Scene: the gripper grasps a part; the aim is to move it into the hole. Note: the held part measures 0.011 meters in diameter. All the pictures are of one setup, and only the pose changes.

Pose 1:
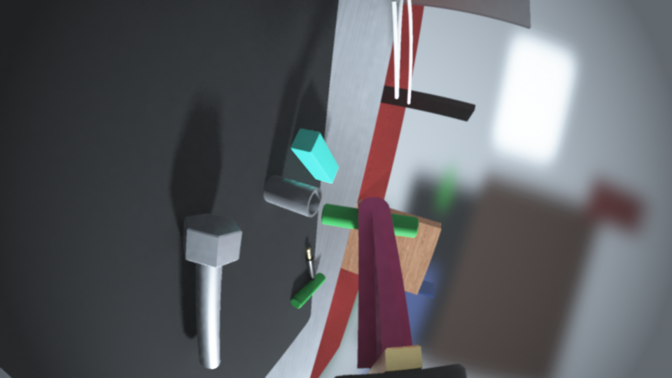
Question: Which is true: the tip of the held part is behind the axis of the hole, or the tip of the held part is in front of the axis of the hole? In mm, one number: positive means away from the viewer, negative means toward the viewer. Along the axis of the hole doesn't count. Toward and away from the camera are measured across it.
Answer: 4.6
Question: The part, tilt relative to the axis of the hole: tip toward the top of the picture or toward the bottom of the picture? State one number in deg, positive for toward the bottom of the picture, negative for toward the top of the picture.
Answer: 9
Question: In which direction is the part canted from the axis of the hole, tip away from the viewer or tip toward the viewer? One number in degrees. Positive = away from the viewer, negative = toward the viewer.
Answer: -13
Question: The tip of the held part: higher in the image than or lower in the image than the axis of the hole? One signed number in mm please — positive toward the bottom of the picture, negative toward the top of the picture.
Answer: 3.9
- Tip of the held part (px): [323, 213]
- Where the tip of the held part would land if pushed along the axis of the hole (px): [315, 210]
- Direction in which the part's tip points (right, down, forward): [-0.98, -0.15, 0.11]

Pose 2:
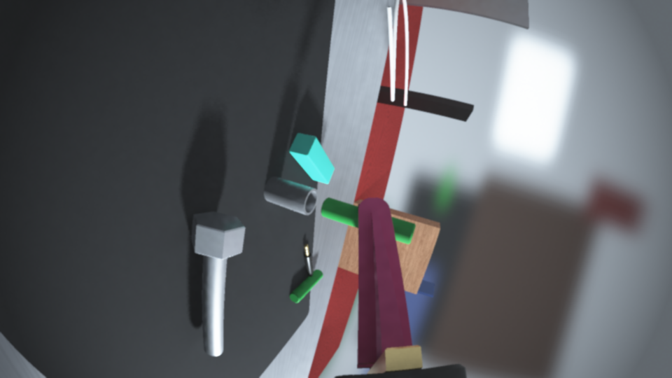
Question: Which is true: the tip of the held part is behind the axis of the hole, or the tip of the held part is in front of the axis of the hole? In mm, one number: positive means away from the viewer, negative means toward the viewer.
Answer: 0.0
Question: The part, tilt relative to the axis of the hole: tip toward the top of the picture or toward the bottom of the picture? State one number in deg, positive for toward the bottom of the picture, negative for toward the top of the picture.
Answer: 0
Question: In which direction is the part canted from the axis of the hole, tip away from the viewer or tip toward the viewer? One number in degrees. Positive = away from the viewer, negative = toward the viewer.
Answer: 0
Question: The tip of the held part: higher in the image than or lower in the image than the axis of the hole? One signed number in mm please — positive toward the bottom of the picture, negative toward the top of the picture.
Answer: 0.0
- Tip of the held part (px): [324, 206]
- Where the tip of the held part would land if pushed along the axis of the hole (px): [311, 202]
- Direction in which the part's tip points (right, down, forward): [-0.90, -0.26, 0.35]

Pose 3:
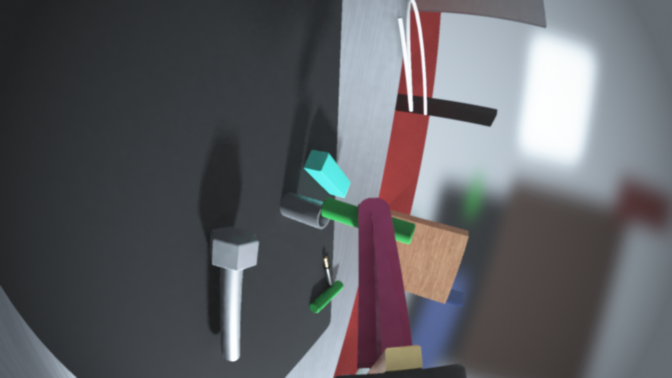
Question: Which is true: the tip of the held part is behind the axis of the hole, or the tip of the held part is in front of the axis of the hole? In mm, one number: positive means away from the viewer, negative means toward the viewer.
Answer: -9.3
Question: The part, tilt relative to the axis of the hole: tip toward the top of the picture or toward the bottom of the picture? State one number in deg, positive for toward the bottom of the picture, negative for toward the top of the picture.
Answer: -1
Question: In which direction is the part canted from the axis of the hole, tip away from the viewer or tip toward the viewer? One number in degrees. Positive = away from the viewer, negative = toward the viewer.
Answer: -7
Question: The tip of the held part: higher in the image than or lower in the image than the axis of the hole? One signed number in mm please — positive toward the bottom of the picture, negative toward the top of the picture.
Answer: -5.5
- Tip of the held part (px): [324, 206]
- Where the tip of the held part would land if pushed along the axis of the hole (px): [320, 205]
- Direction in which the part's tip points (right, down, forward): [-0.90, -0.26, 0.35]

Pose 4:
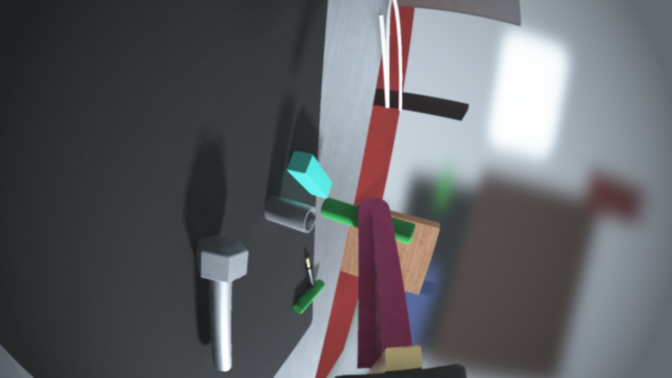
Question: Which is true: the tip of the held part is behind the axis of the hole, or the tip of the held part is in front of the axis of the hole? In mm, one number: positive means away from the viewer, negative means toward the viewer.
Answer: -4.7
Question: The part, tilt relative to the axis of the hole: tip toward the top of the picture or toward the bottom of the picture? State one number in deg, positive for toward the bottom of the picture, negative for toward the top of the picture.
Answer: -2
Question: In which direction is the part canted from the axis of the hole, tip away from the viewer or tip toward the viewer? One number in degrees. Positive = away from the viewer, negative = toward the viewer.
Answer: 0
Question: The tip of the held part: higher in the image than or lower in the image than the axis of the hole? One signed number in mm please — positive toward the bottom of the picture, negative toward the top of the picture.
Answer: -9.6
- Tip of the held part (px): [324, 206]
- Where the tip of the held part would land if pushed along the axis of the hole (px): [312, 202]
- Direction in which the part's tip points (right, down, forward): [-0.90, -0.26, 0.35]

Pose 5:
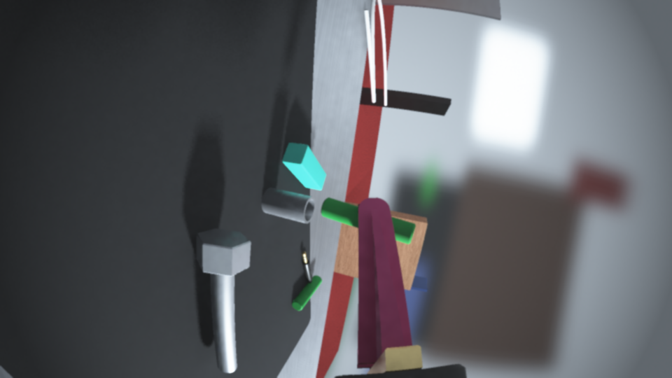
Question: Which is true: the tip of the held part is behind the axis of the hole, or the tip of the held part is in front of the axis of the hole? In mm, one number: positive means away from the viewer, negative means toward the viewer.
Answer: -2.1
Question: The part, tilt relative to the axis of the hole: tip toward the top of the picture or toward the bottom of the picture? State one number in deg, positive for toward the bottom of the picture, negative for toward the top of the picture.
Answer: -5
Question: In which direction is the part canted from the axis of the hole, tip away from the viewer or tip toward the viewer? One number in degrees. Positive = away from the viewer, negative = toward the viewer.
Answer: 3
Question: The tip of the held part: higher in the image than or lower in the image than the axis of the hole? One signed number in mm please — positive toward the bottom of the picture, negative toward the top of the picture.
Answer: -3.9
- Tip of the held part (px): [324, 206]
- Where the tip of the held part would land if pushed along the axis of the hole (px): [309, 203]
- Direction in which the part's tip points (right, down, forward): [-0.90, -0.26, 0.35]

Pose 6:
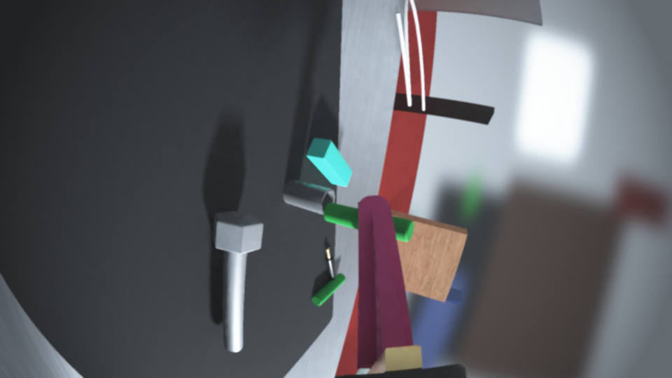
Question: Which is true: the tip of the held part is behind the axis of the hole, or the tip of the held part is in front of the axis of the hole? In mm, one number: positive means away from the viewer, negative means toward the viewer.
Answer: -1.2
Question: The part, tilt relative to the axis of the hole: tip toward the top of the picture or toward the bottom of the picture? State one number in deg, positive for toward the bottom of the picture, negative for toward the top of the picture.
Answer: 2
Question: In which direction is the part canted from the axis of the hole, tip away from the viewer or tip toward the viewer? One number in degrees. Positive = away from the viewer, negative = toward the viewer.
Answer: 9
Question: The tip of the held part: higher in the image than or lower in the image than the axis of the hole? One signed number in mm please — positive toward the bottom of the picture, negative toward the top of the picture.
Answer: 5.3
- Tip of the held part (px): [328, 211]
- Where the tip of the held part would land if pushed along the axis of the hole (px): [324, 210]
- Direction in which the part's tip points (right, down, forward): [-0.81, -0.15, 0.57]

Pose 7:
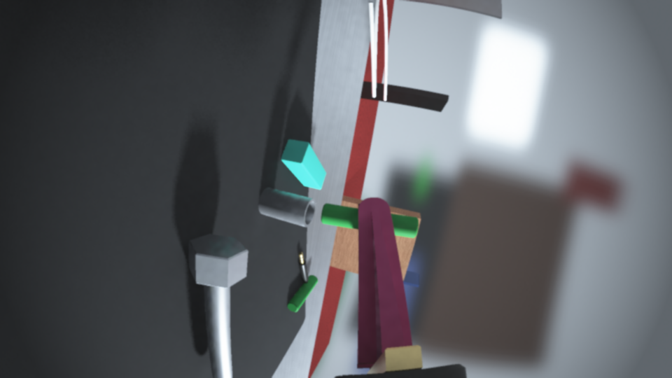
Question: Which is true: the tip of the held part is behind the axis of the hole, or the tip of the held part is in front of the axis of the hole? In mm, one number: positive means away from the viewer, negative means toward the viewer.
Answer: 1.1
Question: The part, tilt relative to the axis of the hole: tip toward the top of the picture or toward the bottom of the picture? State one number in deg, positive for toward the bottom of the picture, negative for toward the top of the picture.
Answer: 5
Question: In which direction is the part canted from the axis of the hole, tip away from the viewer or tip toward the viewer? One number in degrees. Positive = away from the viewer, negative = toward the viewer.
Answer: -6
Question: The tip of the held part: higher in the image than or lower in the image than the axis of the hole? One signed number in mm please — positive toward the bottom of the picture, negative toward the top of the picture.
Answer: -1.8
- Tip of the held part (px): [323, 213]
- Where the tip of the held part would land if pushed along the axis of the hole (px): [311, 210]
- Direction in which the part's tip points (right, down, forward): [-0.98, -0.15, 0.15]

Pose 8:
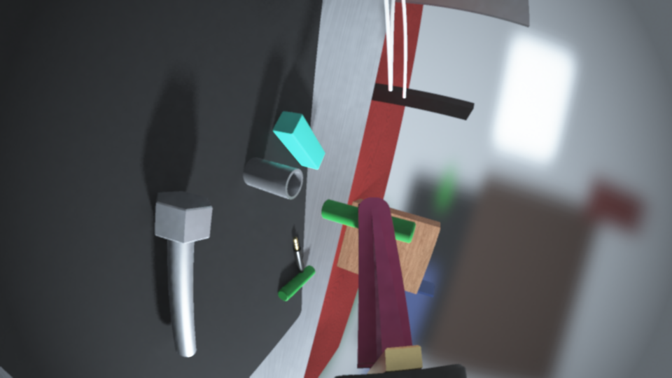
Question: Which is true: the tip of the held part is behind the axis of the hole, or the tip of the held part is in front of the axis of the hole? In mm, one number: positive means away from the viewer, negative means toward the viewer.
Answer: 21.2
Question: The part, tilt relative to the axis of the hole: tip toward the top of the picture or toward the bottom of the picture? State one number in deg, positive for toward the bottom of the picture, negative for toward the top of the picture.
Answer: 2
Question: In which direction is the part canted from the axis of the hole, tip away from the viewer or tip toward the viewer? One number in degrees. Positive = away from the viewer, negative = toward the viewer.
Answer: 2
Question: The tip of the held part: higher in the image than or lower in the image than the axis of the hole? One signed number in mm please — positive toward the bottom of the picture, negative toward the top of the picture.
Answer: 7.1
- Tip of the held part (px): [325, 208]
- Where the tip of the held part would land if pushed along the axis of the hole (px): [307, 202]
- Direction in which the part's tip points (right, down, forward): [-0.90, -0.23, 0.38]
